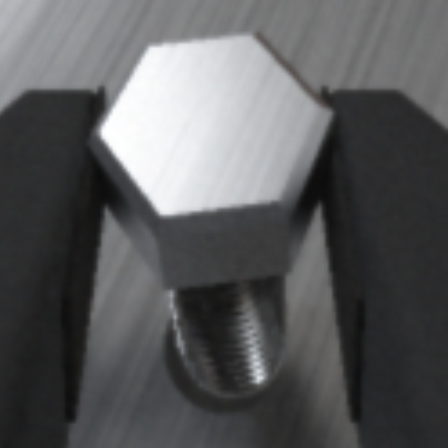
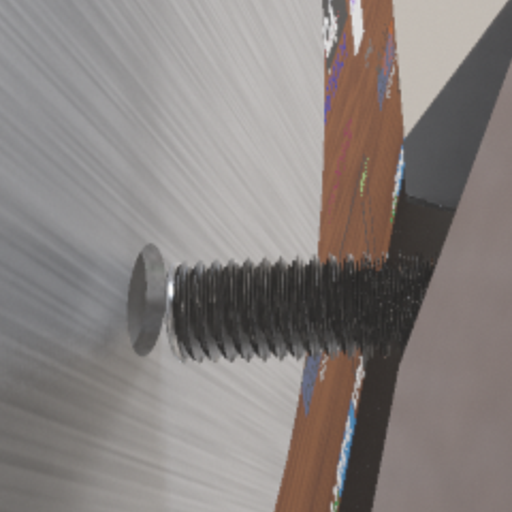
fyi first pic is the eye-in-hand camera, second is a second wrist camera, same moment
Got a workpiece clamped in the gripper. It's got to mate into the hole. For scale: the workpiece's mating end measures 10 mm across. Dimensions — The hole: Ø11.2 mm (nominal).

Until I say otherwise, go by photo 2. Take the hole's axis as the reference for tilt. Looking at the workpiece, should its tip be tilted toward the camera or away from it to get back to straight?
away

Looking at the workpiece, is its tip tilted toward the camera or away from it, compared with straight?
toward
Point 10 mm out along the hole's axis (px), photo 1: (230, 311)
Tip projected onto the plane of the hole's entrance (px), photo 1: (231, 353)
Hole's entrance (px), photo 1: (223, 347)
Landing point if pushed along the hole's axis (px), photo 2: (145, 308)
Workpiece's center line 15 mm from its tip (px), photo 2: (329, 306)
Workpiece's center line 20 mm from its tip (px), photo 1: (222, 233)

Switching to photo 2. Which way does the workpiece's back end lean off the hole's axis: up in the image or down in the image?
Up

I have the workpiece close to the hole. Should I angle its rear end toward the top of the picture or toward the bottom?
Bottom

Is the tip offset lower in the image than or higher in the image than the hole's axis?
Lower
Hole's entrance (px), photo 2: (147, 299)
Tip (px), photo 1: (234, 342)
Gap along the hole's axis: 0.32 cm
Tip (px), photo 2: (175, 311)

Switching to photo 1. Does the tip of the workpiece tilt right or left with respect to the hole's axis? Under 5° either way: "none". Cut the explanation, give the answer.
Right

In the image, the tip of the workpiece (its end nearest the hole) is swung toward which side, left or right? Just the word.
right
